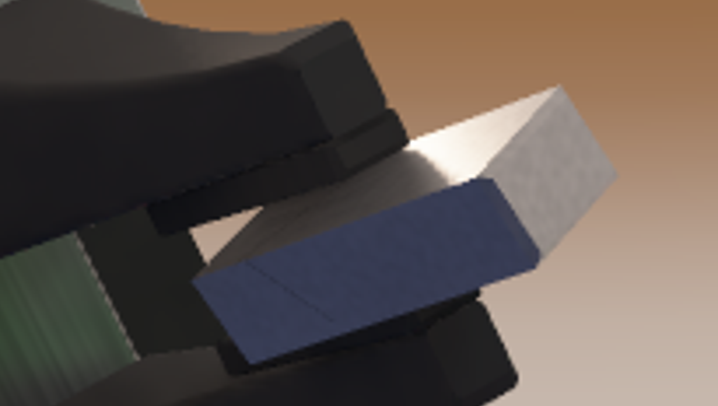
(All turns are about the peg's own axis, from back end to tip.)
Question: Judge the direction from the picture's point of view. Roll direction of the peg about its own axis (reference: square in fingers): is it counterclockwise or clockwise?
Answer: Counterclockwise
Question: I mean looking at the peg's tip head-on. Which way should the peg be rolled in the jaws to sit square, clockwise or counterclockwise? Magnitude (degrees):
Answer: Clockwise, 12 degrees
